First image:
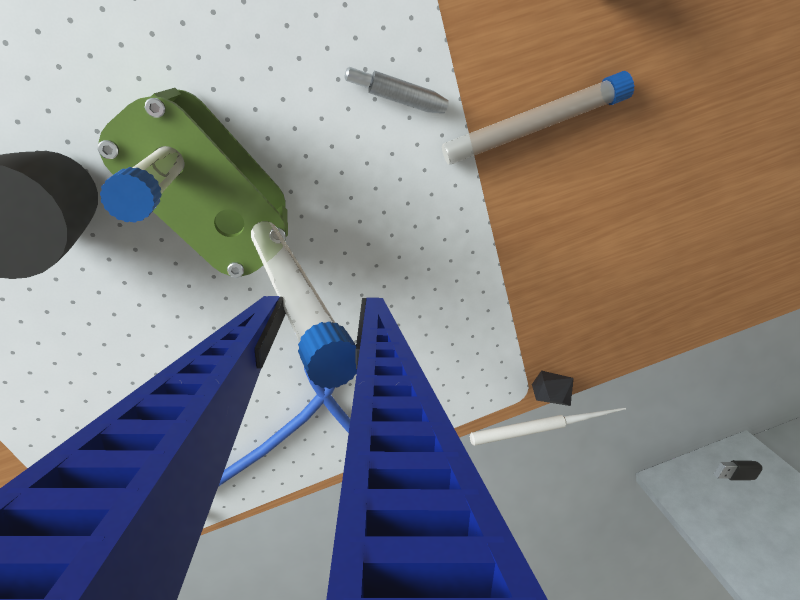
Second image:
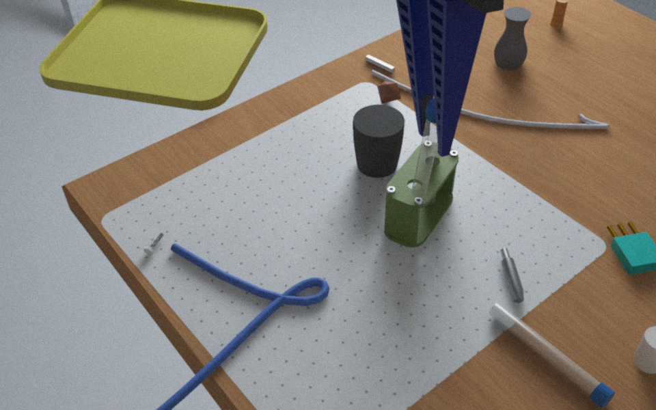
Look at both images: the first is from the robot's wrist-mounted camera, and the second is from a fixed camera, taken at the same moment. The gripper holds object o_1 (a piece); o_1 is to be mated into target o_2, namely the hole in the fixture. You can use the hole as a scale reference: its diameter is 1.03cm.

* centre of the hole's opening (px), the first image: [229, 223]
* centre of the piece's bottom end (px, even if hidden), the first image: [264, 233]
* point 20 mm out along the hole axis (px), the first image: [223, 241]
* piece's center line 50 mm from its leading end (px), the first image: [295, 291]
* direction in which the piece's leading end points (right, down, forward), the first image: [-0.39, -0.43, 0.81]
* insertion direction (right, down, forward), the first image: [-0.21, -0.43, 0.88]
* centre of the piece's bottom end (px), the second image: [418, 192]
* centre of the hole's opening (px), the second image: [414, 184]
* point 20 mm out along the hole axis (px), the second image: [416, 162]
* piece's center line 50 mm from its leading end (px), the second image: [428, 146]
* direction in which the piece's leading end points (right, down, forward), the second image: [-0.03, 0.55, 0.84]
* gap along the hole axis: 4 mm
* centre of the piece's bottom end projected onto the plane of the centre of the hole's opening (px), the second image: [418, 196]
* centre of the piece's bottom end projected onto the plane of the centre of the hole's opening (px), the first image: [264, 229]
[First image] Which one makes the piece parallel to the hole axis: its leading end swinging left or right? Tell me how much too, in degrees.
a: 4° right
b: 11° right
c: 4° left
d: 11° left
b
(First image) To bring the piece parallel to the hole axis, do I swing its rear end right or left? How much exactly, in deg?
left, 11°
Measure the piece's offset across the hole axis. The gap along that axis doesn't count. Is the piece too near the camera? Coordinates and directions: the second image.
Yes
